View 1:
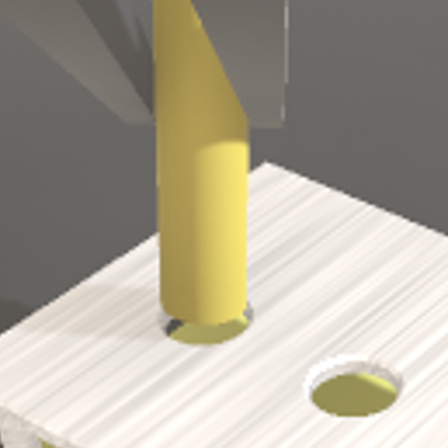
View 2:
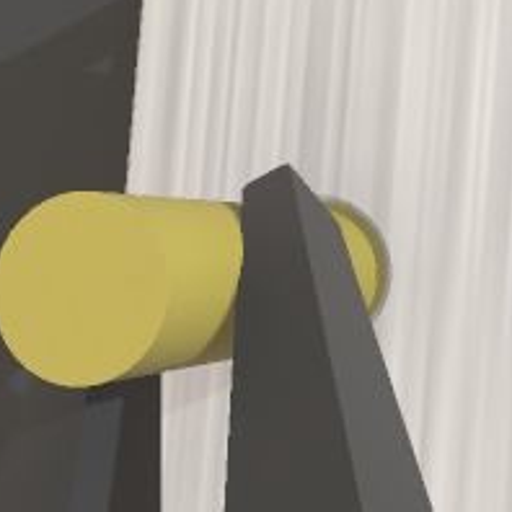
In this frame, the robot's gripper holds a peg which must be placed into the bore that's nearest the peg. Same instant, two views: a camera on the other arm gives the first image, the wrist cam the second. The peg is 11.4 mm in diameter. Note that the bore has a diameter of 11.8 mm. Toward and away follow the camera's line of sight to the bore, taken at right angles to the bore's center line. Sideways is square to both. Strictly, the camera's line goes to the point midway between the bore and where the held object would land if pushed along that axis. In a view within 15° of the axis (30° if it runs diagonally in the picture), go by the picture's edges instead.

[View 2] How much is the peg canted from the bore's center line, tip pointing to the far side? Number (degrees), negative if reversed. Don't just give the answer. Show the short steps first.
Tip at (313, 275)
50 mm back along its center line: (88, 287)
If it were straight, that would be at (66, 405)
The difference has a component of 64.9 px to the near side
At about 15.34 px/mm, that's 64.9 / 15.34 = 4.2 mm
Its rear end leans asin(4.2 / 50) = 5° that way, so its tip points to the far side
So: +5
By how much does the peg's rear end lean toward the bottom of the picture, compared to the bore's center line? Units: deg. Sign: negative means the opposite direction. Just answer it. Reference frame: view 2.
-6
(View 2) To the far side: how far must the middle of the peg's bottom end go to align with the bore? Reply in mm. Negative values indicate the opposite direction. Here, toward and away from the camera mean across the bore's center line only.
0.0
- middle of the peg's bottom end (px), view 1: (203, 303)
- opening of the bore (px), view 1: (205, 316)
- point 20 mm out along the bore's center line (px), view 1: (188, 186)
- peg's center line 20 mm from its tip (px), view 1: (202, 163)
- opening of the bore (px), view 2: (320, 269)
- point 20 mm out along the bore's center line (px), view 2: (244, 309)
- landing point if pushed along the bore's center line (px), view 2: (321, 271)
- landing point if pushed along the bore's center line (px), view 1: (205, 317)
